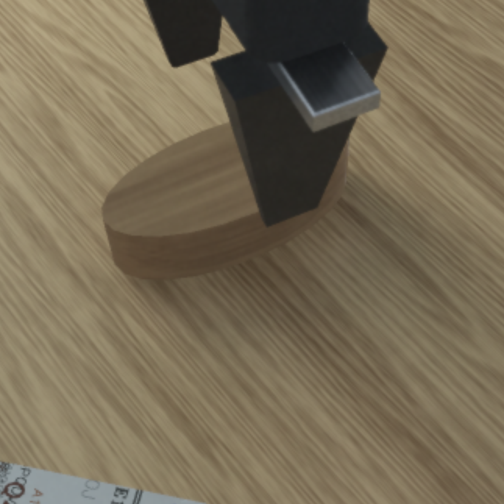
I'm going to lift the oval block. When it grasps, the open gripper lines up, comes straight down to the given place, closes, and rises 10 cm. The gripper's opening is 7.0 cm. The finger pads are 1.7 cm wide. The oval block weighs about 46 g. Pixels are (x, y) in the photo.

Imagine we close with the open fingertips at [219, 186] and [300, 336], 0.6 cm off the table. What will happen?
A finger hits the oval block on the way in.
